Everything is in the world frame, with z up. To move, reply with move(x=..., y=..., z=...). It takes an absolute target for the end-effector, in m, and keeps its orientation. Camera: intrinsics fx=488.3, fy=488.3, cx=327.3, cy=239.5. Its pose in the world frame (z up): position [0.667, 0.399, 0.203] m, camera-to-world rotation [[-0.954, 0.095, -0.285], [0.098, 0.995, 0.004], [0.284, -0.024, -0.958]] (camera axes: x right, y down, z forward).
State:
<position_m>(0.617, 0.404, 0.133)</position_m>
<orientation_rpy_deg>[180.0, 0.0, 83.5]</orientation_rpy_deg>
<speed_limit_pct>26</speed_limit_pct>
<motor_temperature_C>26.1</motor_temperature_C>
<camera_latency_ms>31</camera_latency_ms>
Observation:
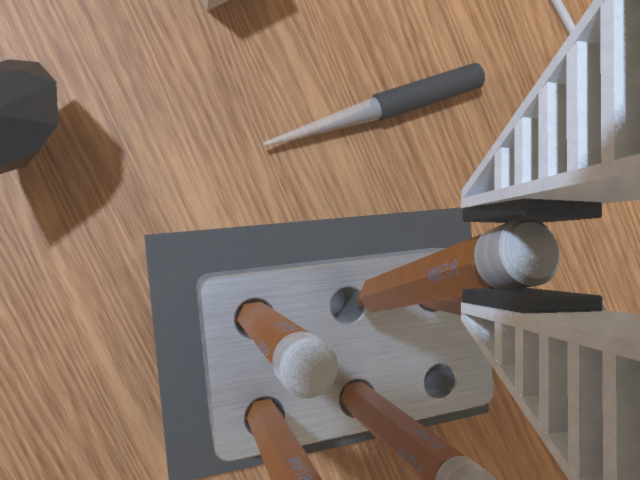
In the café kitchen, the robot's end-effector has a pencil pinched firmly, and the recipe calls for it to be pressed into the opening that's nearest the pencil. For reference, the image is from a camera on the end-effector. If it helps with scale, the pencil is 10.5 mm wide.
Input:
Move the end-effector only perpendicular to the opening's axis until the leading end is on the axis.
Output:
move(x=0.619, y=0.405, z=0.133)
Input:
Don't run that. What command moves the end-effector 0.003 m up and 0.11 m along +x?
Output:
move(x=0.727, y=0.404, z=0.136)
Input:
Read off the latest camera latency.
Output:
31 ms
